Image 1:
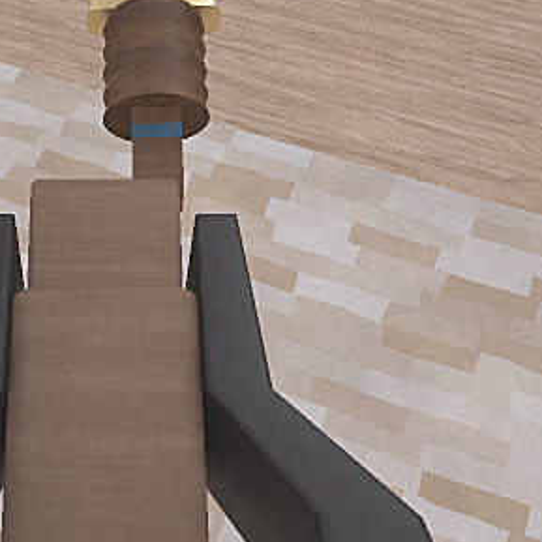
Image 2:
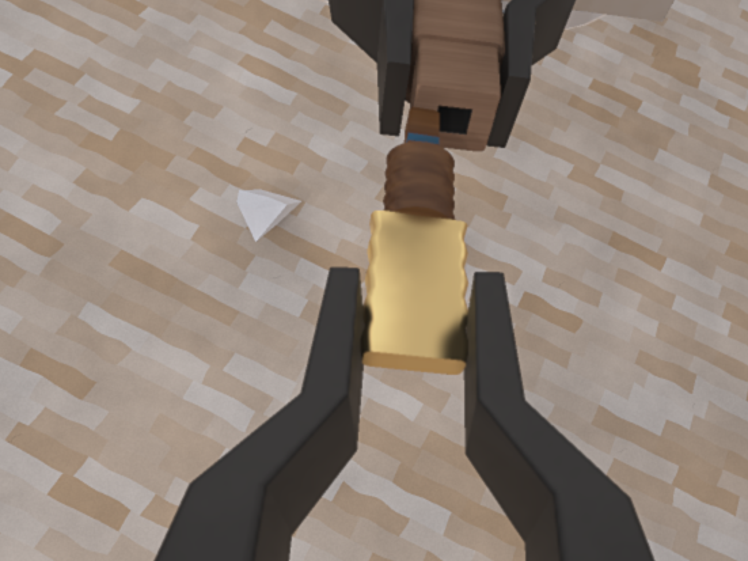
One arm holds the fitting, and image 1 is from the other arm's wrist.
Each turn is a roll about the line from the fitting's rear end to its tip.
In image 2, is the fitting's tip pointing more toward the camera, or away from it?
Away
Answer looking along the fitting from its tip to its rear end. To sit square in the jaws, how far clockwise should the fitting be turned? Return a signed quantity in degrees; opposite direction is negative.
9
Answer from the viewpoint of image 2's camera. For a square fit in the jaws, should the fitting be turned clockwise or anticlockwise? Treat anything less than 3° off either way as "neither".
Anticlockwise
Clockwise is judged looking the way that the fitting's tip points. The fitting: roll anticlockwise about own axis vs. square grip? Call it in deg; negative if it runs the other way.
-9
